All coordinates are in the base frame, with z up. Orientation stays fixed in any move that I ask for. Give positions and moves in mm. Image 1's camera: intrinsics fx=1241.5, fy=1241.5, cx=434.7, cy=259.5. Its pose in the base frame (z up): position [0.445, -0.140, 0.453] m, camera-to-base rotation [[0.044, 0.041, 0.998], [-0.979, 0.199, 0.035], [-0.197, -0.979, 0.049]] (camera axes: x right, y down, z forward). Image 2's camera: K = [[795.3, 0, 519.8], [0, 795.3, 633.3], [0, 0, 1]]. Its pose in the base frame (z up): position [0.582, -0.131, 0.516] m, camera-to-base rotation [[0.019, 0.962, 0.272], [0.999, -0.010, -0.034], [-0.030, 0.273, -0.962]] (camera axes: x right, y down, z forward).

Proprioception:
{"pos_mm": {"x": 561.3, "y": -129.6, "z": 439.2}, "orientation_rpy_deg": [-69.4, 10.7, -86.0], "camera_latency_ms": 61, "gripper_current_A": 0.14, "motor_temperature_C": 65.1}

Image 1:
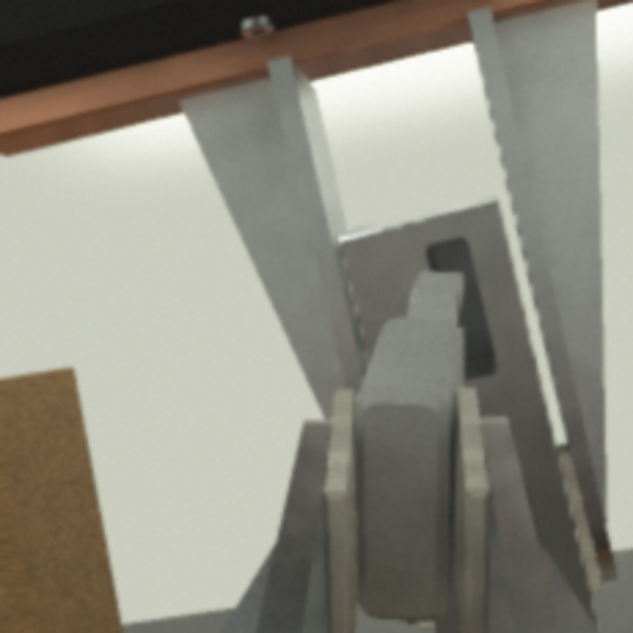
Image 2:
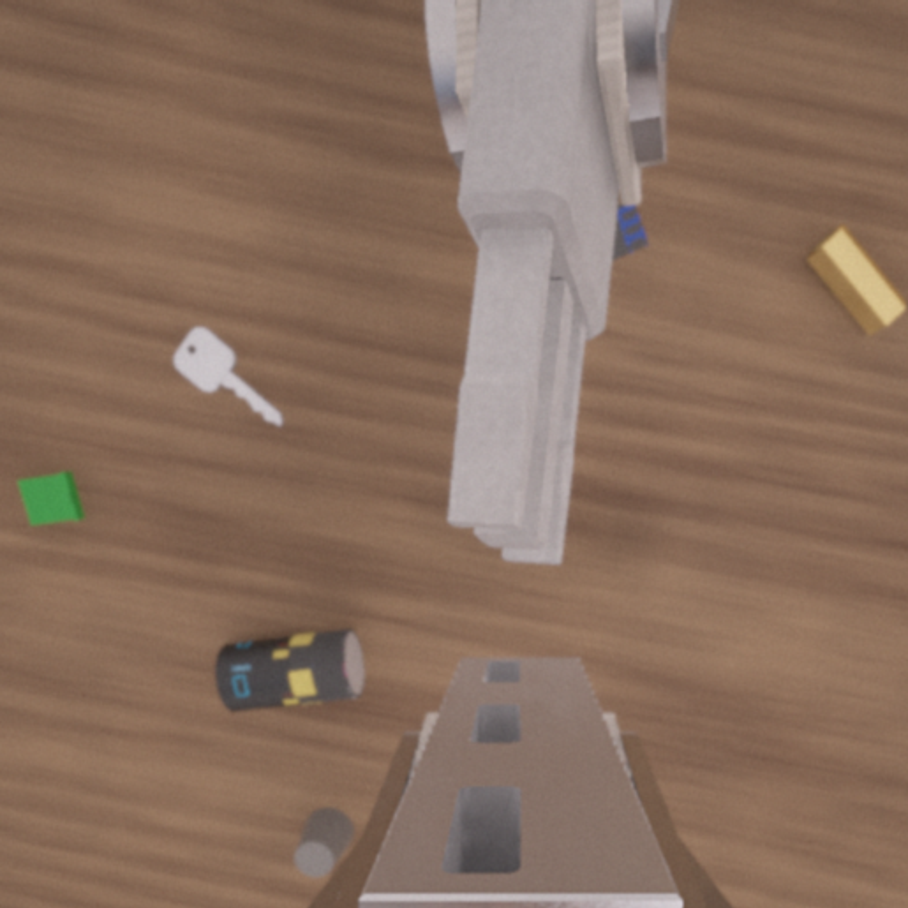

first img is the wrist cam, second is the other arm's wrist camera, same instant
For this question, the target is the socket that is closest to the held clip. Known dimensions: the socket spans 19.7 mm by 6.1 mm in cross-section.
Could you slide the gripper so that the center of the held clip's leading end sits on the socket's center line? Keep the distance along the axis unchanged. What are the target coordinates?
{"x": 561.3, "y": -131.8, "z": 439.2}
